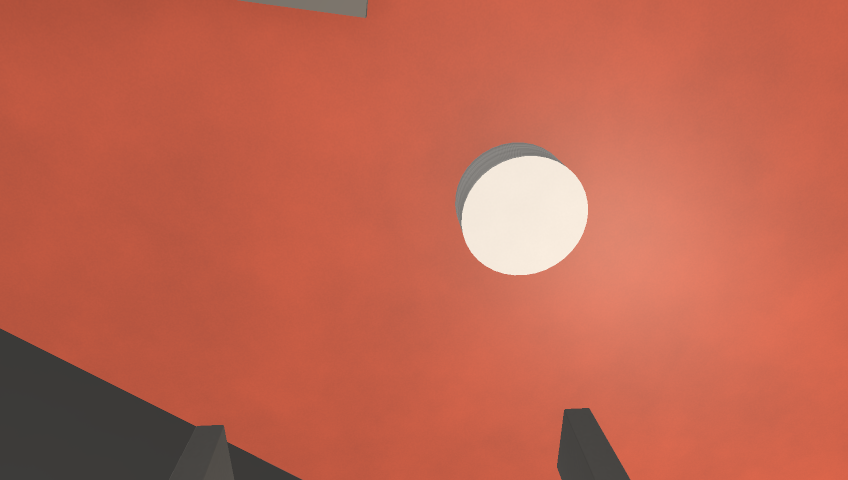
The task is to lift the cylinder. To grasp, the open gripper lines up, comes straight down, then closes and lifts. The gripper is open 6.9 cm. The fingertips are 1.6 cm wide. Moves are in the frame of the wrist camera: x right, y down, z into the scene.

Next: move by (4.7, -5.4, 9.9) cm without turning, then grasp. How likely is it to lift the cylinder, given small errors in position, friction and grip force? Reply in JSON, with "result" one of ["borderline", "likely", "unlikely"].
{"result": "likely"}

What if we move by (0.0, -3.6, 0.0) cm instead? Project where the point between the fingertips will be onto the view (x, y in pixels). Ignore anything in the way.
(397, 275)

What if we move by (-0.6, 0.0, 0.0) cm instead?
(370, 447)

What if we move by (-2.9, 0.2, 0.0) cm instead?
(257, 458)

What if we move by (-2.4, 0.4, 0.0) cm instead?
(282, 467)

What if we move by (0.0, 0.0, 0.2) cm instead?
(398, 444)

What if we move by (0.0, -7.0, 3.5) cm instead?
(404, 143)
